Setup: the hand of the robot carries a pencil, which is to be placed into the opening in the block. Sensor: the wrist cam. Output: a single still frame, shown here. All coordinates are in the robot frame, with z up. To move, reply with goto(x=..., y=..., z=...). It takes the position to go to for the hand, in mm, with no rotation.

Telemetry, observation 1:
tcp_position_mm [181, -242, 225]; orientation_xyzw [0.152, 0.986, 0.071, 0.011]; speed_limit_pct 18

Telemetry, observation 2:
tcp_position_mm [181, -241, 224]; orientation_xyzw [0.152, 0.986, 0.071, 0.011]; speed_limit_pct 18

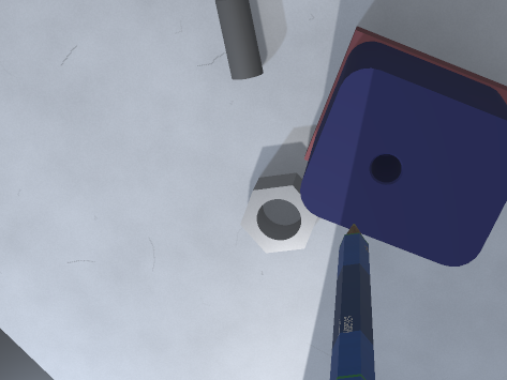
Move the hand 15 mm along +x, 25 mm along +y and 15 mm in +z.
goto(x=196, y=-216, z=239)
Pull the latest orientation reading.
[0.152, 0.986, 0.071, 0.011]
